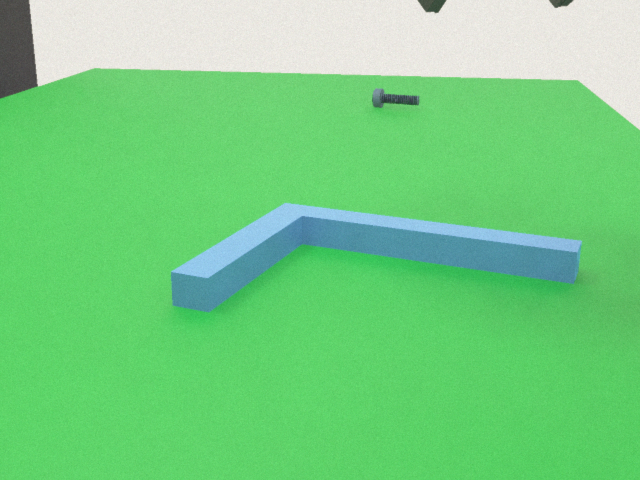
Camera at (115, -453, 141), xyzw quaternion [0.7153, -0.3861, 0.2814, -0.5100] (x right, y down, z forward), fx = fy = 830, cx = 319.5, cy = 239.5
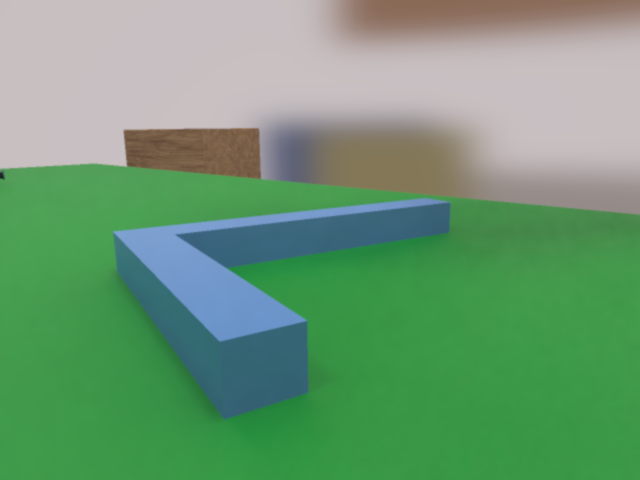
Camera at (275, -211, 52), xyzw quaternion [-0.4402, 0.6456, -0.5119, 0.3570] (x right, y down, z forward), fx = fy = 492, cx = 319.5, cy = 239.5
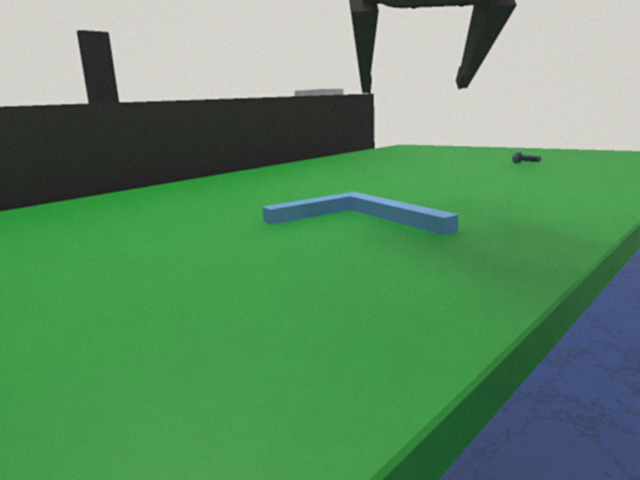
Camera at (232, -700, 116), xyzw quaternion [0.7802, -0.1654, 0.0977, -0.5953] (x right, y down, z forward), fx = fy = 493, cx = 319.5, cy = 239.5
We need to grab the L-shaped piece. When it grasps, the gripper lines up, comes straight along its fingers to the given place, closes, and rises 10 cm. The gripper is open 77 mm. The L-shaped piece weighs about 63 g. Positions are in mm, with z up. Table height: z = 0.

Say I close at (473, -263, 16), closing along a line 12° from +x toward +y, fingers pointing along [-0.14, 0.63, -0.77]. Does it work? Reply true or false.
true
